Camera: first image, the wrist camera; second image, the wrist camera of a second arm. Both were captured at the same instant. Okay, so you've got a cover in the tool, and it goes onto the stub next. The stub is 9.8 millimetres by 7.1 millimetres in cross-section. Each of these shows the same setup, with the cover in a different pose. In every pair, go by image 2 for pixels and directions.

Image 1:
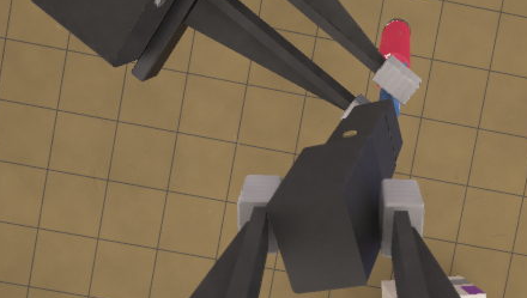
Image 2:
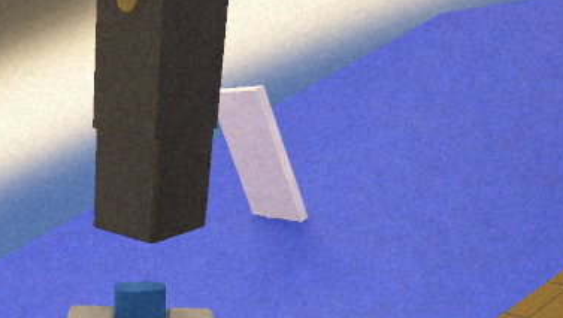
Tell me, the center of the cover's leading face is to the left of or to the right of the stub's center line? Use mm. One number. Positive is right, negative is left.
+1.9
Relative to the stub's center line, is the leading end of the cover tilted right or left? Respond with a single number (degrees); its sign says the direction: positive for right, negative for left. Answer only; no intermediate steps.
-3
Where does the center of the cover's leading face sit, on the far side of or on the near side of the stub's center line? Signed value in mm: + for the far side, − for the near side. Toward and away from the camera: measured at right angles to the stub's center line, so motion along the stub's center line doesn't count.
-2.2

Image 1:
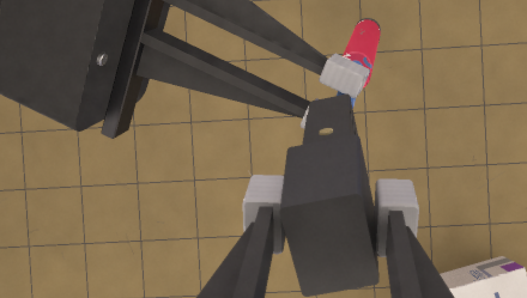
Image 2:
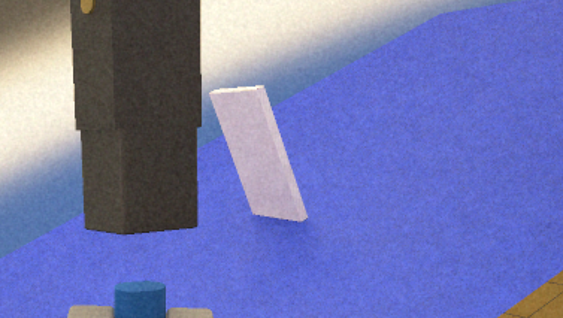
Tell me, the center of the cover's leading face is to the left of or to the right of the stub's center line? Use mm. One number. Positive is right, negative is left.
+0.2
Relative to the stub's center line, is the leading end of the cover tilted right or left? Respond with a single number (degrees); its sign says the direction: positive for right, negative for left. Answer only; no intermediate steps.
+1
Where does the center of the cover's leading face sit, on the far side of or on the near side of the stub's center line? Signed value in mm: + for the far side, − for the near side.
-1.4

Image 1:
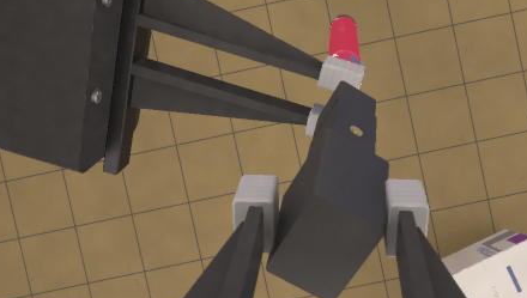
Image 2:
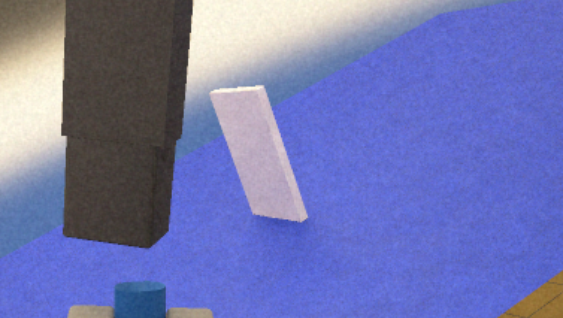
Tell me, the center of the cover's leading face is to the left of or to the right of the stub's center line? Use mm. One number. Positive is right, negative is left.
-4.2
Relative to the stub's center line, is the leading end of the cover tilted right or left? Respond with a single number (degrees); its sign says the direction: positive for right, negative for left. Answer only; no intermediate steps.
-4
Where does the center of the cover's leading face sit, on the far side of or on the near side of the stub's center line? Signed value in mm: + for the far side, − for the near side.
-0.6

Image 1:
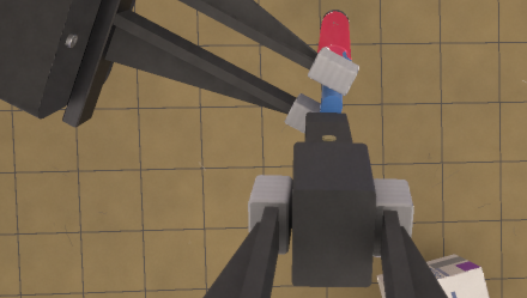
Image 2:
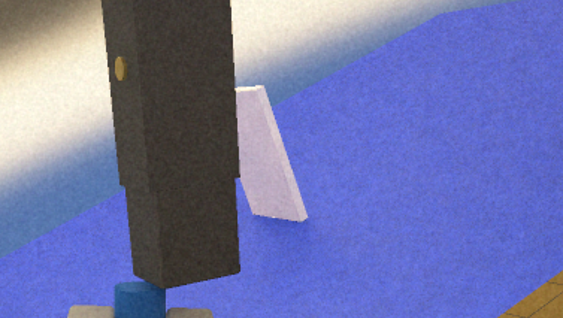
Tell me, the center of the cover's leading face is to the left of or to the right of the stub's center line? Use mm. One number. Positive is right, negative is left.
+8.7
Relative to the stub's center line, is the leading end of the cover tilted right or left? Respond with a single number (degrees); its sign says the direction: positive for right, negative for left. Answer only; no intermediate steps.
+5
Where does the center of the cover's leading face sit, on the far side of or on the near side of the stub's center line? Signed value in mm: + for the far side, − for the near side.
+2.5
